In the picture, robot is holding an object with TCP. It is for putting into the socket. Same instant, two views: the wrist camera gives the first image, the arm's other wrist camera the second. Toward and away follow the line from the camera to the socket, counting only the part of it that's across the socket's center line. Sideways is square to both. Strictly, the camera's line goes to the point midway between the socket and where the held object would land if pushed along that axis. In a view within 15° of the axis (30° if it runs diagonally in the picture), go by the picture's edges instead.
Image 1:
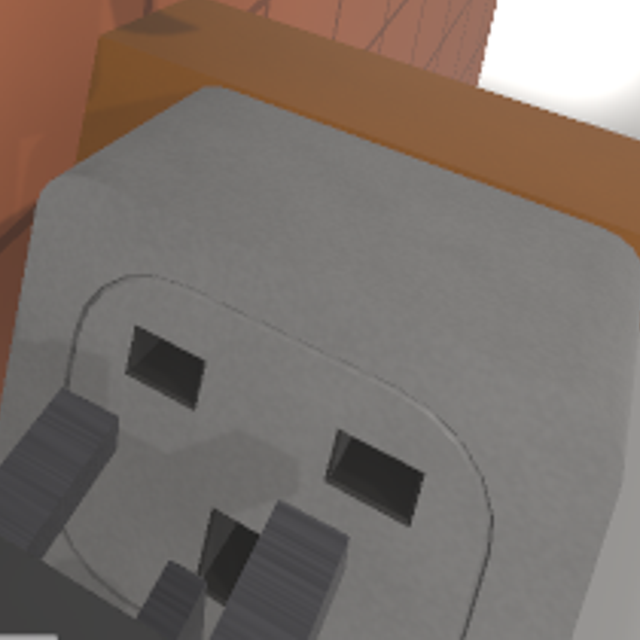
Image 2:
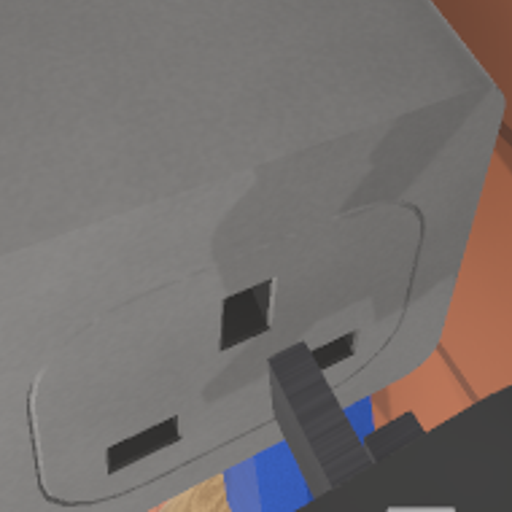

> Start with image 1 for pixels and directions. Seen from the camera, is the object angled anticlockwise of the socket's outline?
Yes
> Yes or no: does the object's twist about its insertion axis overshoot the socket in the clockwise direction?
No
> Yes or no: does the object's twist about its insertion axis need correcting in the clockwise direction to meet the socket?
Yes
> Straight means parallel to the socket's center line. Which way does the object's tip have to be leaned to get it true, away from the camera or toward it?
Away
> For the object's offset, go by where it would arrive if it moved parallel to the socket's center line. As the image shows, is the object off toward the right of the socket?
No
